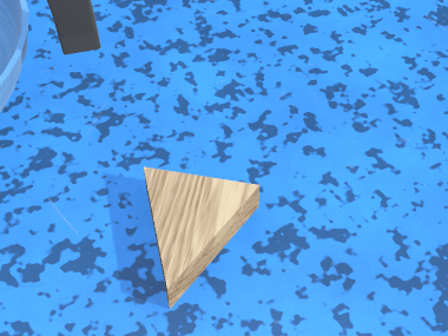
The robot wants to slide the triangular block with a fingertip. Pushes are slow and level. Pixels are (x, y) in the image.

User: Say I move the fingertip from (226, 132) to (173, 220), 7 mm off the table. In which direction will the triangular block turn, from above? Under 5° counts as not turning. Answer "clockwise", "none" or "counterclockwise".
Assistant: counterclockwise
